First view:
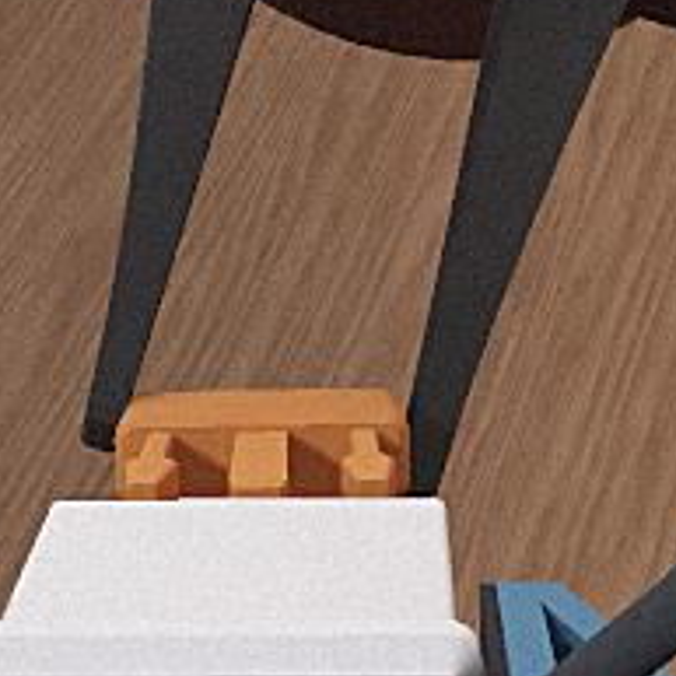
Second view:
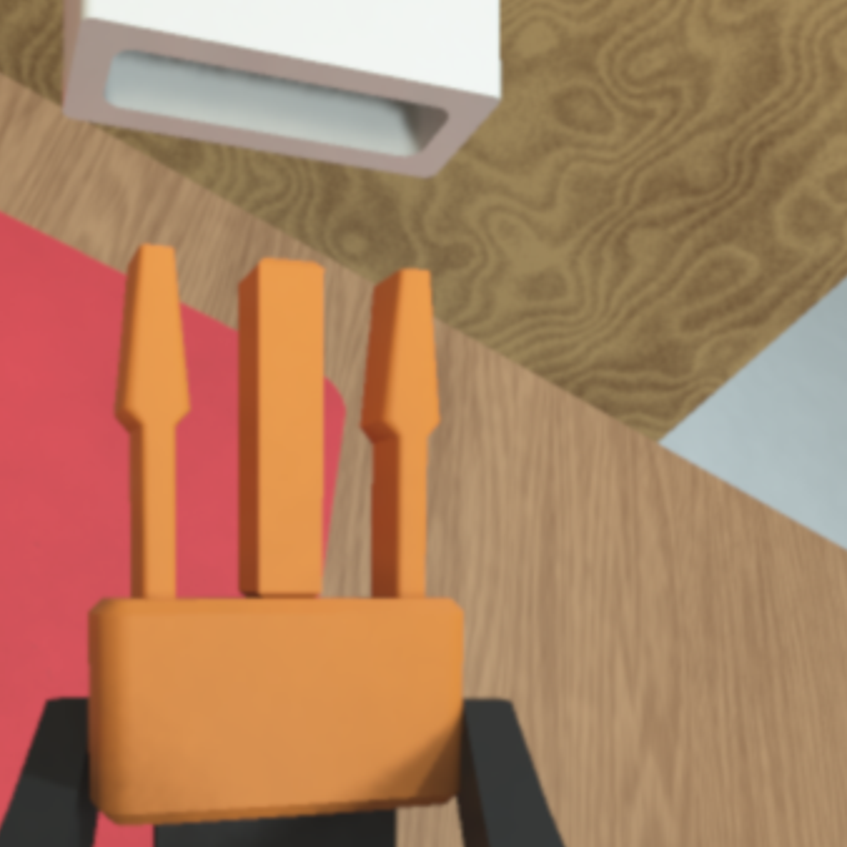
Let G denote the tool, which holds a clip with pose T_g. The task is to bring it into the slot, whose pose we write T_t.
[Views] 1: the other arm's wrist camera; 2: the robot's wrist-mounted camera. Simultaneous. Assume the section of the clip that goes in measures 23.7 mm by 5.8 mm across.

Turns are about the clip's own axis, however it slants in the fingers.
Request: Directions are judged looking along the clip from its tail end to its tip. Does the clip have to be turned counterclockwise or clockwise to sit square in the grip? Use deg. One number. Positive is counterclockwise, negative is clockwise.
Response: 17
